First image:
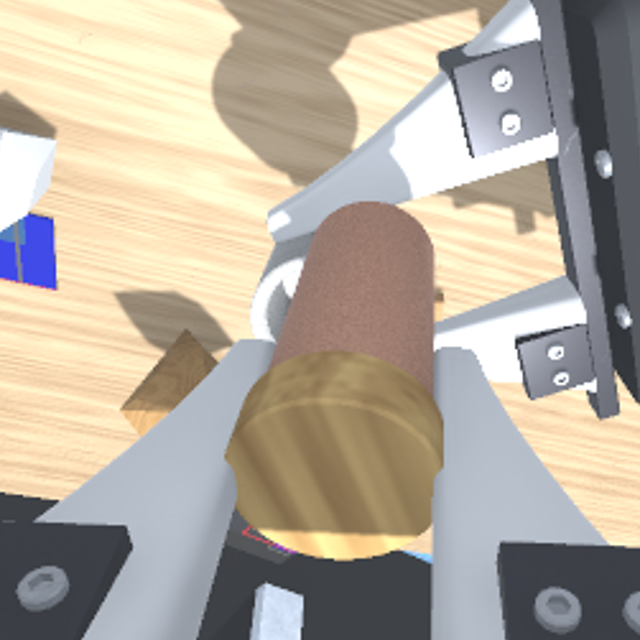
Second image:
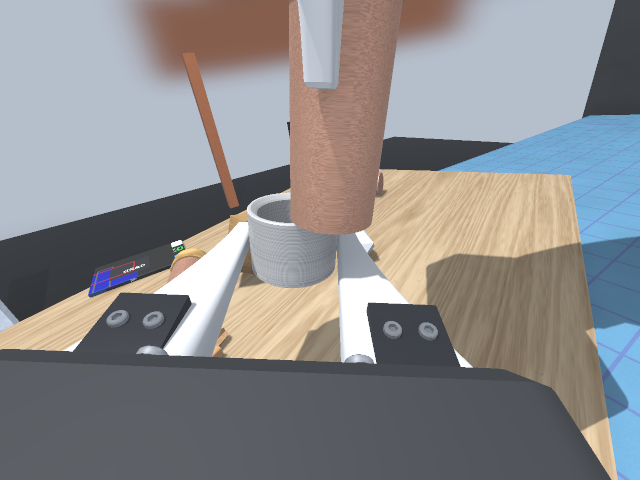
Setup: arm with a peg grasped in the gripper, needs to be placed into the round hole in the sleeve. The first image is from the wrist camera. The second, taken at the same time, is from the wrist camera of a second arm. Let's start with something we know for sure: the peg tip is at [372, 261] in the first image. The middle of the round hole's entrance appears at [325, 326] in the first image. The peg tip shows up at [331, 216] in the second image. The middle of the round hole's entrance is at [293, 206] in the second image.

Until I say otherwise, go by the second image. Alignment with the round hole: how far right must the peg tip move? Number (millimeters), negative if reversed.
-12.3
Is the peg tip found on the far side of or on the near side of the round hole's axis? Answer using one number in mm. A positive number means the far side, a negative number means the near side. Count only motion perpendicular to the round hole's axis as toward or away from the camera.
-15.3
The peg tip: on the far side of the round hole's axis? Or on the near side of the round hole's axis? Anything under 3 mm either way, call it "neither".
Near side
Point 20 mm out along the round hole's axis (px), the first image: [312, 382]
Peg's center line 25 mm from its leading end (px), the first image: [360, 329]
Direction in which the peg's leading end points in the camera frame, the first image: [0.04, -0.61, 0.79]
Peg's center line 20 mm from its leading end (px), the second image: [335, 148]
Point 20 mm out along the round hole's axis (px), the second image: [293, 147]
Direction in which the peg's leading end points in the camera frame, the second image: [-0.04, 0.89, 0.46]
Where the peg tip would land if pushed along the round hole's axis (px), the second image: [330, 224]
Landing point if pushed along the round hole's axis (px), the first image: [373, 255]
